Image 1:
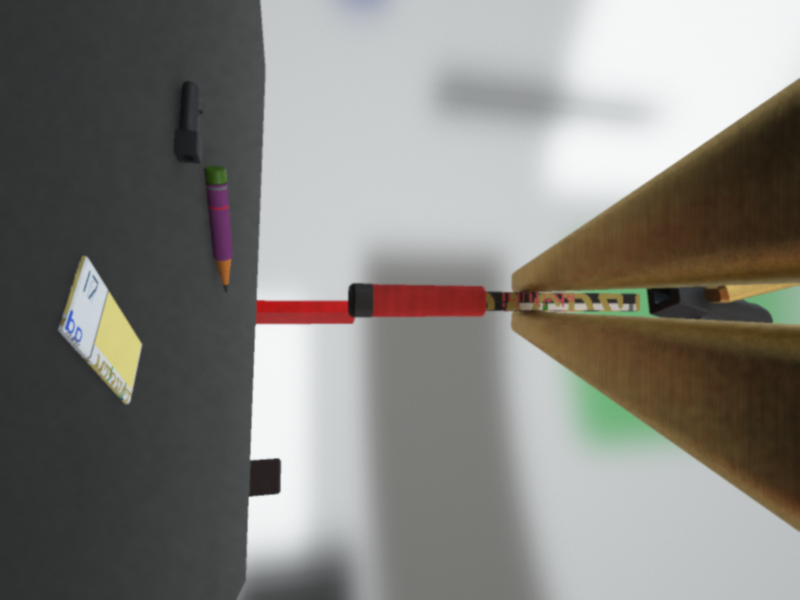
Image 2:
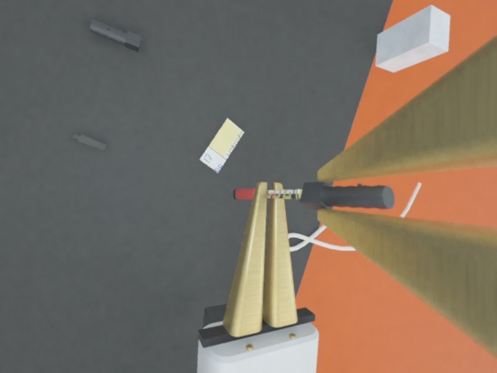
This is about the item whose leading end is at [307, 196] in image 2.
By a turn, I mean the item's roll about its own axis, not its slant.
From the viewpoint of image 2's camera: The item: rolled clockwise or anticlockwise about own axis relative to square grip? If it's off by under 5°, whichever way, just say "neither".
Clockwise
